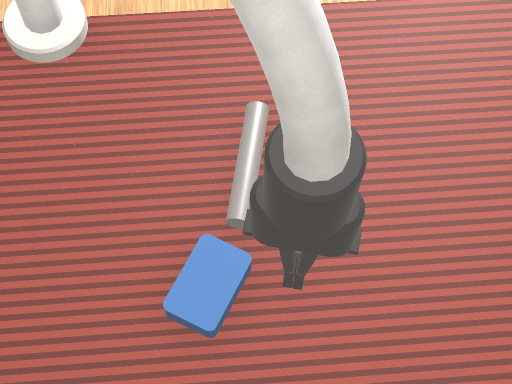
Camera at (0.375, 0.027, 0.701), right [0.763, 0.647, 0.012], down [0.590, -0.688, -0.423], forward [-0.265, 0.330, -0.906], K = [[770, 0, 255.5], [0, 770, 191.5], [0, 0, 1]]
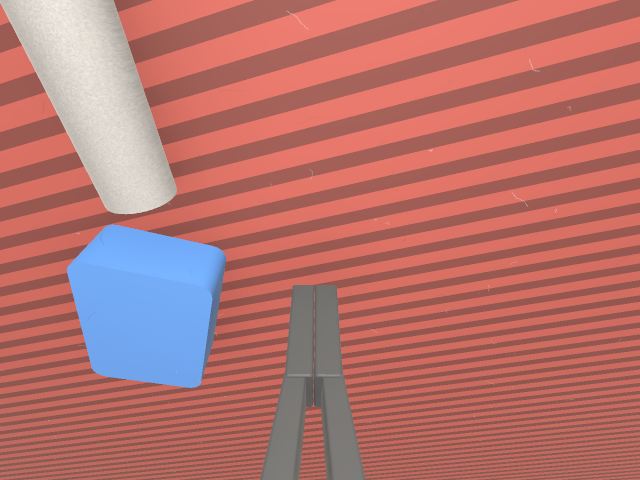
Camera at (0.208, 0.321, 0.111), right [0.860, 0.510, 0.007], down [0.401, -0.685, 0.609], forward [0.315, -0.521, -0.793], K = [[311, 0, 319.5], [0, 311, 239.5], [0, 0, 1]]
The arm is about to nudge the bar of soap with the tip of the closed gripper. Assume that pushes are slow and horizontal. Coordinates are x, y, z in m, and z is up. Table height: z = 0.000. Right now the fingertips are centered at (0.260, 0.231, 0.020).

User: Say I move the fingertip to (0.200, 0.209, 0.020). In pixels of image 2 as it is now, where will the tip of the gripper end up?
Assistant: (161, 283)

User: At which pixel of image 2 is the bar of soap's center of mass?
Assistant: (156, 316)

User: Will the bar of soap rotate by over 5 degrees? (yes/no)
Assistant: yes

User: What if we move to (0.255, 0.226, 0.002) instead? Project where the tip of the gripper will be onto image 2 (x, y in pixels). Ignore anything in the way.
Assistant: (302, 275)

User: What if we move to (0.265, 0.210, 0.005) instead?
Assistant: (303, 306)

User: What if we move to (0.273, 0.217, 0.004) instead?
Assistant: (322, 303)

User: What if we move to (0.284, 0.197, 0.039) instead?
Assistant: (322, 393)

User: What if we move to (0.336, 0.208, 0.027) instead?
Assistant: (417, 386)

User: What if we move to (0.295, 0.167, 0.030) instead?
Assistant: (311, 405)
